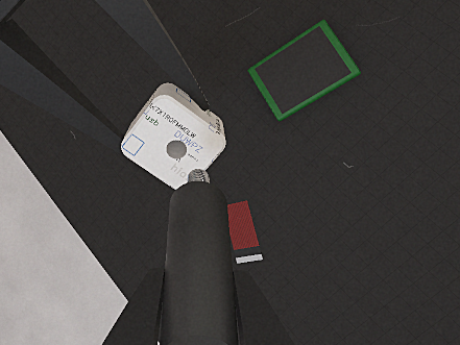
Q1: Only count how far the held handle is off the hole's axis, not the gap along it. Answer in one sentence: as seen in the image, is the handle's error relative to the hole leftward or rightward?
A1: Its error is rightward.
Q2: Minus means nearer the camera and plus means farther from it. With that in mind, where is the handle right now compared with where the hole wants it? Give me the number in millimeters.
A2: +2 mm
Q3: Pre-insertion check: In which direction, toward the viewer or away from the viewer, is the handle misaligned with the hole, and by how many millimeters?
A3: Away from the viewer, 2 mm
